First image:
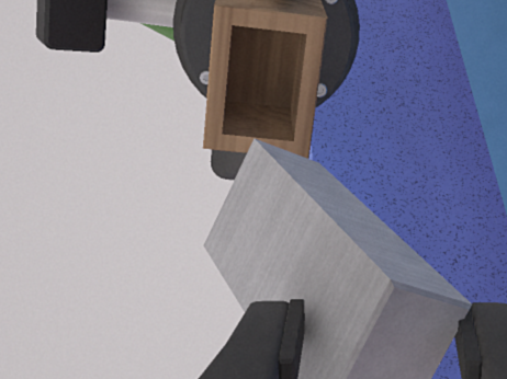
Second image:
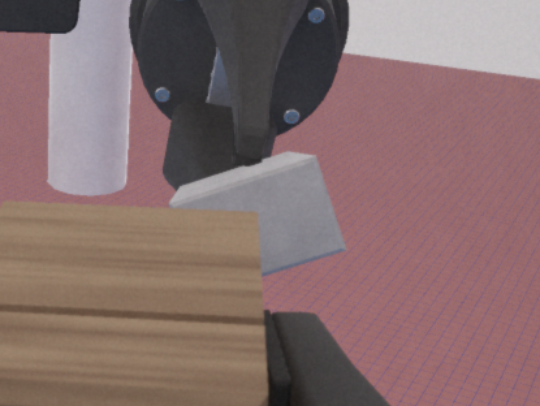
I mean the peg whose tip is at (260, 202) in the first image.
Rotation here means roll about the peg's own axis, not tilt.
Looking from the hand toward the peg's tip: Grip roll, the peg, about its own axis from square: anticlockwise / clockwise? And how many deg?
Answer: 30° clockwise
